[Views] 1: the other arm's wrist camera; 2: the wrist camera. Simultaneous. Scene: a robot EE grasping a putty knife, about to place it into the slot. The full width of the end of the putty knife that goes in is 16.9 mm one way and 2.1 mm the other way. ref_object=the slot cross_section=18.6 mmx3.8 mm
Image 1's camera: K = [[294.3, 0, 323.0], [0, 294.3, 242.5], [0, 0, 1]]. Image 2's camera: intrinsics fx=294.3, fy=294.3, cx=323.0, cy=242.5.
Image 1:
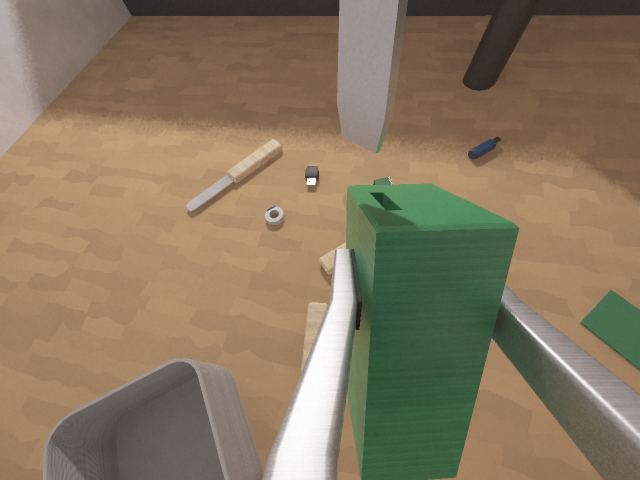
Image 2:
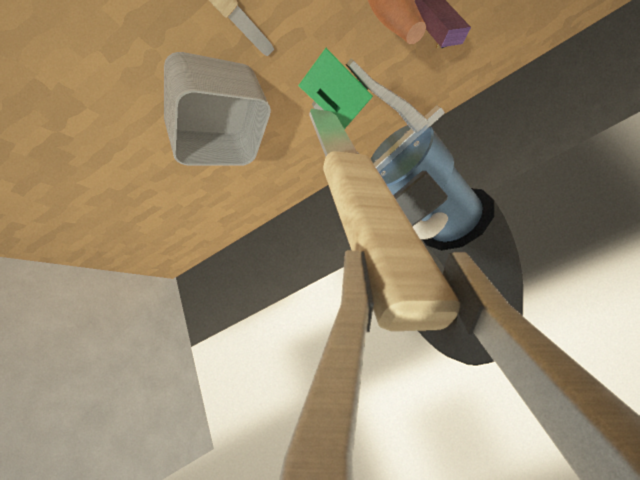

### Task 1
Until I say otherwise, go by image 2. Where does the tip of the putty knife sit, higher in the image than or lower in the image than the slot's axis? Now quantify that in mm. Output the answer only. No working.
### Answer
4.2 mm lower

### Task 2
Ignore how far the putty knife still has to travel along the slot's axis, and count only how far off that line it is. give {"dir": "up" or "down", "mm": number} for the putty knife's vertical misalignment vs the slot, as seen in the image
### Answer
{"dir": "down", "mm": 4.2}

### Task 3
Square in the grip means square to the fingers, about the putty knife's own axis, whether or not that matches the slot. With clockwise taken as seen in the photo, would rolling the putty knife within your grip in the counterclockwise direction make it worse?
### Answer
No

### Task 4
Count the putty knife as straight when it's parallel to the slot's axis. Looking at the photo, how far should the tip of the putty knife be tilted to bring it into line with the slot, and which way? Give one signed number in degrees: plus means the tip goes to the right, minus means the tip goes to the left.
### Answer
10.8°

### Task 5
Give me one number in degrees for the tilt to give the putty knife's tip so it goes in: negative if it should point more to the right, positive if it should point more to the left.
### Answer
-10.8°

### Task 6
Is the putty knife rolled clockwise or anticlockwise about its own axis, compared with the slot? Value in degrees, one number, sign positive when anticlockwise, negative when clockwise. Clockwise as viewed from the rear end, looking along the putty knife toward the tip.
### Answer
+29.5

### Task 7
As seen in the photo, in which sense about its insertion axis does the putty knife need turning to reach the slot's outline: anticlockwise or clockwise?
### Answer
clockwise

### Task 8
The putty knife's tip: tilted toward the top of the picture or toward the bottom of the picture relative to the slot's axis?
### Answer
Up

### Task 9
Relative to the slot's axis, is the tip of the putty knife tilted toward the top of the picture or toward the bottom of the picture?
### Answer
Up

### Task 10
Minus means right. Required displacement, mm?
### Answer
-5.1 mm
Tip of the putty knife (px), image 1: [359, 145]
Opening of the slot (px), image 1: [384, 200]
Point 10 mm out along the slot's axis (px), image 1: [386, 159]
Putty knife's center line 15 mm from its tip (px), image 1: [365, 73]
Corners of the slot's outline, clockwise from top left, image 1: [369, 192], [382, 192], [402, 210], [386, 210]
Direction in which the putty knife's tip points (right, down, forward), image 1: [0.00, 0.80, 0.60]
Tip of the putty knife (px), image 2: [320, 110]
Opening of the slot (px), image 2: [328, 100]
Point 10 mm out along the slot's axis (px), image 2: [328, 102]
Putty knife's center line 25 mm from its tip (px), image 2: [327, 125]
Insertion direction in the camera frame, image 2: [0.01, -0.54, 0.84]
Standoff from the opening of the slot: 13.4 mm
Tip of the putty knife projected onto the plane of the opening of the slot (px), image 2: [321, 107]
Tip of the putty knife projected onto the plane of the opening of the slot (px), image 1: [358, 199]
